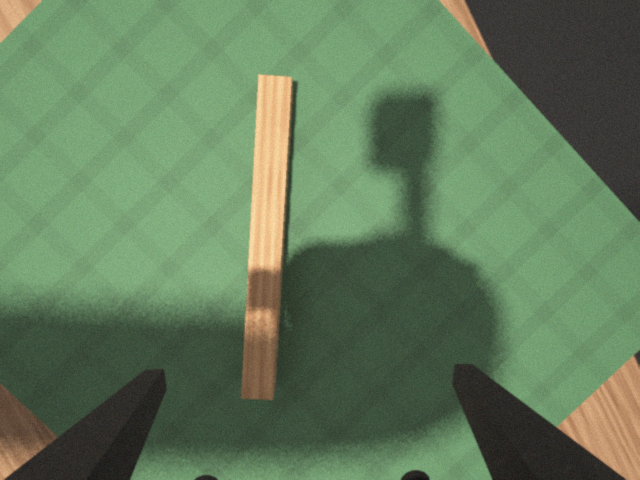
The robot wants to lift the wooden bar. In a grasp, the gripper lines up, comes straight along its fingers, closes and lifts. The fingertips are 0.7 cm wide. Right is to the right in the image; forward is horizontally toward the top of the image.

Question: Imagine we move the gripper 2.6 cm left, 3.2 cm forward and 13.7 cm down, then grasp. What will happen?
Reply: It's held firmly, and lifts cleanly.

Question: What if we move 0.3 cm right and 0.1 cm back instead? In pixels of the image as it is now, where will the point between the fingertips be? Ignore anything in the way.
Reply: [322, 378]

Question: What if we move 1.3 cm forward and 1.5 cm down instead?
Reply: [310, 319]

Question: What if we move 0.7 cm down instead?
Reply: [310, 367]

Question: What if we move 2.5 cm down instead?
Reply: [310, 348]

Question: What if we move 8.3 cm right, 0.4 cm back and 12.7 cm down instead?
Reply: [445, 299]

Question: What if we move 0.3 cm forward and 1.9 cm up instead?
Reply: [310, 394]

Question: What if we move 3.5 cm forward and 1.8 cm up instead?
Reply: [310, 266]

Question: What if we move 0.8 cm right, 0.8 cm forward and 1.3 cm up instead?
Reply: [342, 365]
